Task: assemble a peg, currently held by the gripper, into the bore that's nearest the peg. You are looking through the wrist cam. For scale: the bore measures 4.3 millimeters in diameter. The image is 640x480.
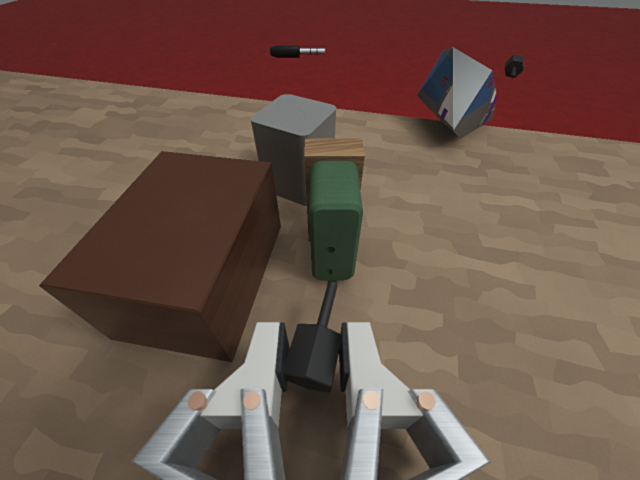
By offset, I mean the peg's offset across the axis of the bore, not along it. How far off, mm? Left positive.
-0.7 mm

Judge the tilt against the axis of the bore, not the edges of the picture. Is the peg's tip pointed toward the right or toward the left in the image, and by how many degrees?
Toward the right, 15°

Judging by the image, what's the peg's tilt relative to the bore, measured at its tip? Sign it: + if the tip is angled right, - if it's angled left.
15°

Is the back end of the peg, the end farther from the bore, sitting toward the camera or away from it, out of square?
Away from it
